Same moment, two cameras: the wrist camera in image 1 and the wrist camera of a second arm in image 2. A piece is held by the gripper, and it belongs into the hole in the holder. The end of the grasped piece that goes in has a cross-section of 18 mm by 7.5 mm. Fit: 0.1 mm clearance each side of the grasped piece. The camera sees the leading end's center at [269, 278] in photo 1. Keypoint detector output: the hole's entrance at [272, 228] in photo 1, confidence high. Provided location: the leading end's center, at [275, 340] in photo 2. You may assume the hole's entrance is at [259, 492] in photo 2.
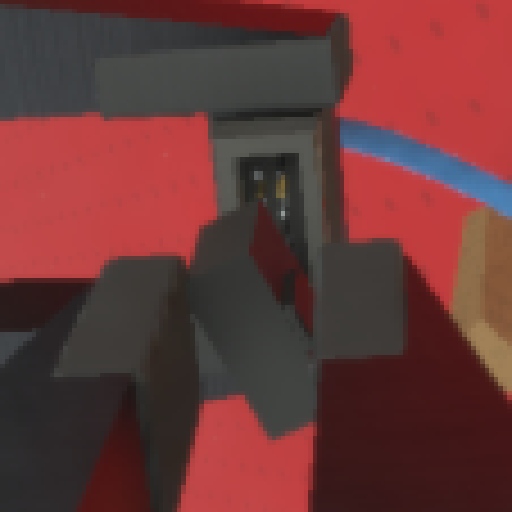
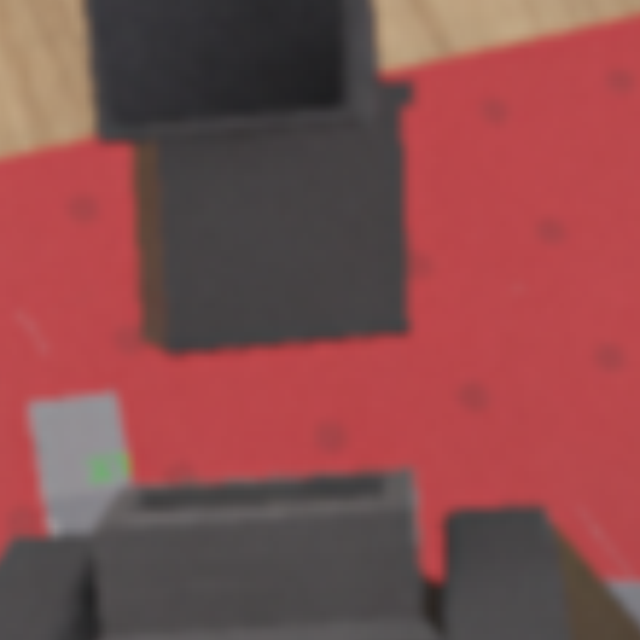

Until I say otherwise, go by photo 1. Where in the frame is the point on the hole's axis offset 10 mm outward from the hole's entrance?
[267, 257]
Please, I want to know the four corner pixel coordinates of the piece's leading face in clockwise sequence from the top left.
[200, 225], [260, 196], [336, 329], [277, 357]
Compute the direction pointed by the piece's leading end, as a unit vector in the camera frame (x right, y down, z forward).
[0.04, -0.30, 0.95]
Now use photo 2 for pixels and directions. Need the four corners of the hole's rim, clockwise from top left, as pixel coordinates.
[142, 488], [386, 473], [383, 497], [126, 513]
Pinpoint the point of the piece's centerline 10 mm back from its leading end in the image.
[269, 200]
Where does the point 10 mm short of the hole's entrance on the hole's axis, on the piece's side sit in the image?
[247, 356]
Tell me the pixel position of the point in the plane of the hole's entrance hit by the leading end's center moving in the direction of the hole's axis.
[288, 491]
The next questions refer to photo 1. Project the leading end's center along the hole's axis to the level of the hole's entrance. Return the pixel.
[274, 245]
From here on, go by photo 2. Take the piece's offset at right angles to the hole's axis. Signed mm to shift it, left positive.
2.1 mm
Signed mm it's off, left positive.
-2.1 mm
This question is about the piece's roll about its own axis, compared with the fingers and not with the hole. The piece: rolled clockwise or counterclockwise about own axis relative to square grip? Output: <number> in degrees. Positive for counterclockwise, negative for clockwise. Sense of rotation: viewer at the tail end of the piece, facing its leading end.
23
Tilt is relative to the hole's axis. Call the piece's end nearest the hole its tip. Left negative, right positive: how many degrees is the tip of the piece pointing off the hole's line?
-2°
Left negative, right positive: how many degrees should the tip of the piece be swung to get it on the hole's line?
2°
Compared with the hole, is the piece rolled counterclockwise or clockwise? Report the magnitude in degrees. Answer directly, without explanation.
counterclockwise, 23°
